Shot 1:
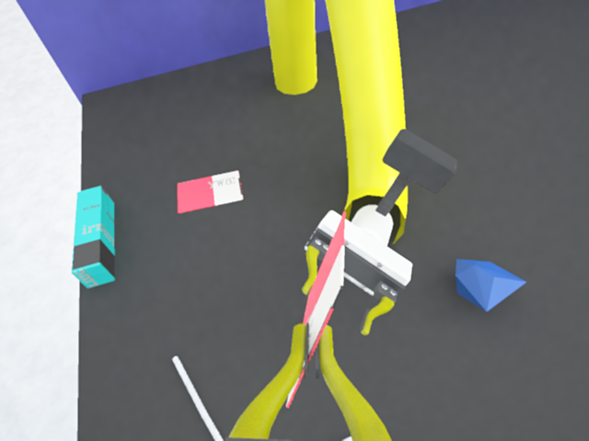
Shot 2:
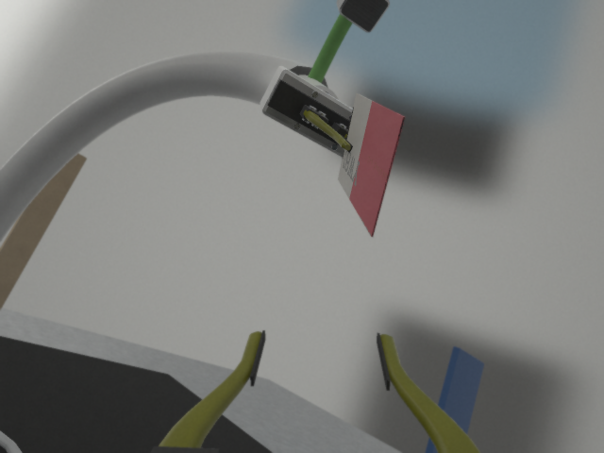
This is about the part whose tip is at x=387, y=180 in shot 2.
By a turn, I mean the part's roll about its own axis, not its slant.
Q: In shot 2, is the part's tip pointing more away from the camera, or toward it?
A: Toward

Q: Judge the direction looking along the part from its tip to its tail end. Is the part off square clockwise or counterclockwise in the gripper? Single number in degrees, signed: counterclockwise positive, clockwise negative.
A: +20

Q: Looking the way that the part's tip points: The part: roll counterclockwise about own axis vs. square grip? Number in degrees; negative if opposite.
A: -20

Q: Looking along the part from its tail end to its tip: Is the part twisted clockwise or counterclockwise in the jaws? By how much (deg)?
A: 20 deg clockwise

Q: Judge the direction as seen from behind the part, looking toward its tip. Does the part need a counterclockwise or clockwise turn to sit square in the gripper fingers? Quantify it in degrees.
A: 20 deg counterclockwise
